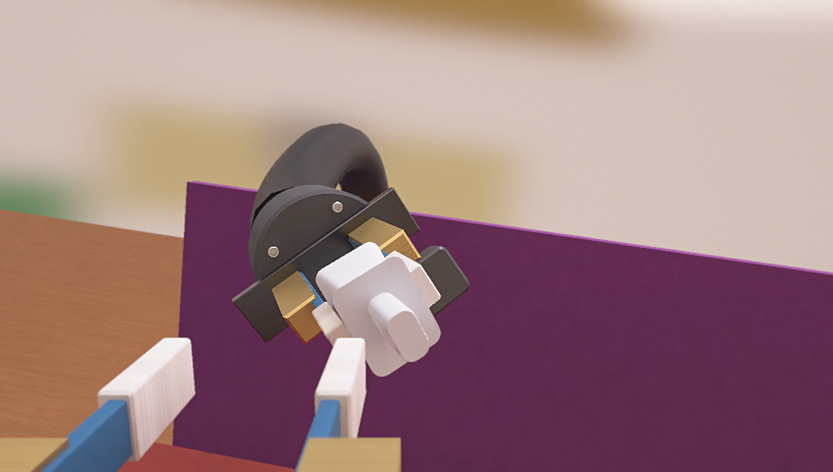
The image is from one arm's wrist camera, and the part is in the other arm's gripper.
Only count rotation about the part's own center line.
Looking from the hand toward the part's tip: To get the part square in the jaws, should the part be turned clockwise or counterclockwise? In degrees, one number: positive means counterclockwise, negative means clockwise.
-5.3
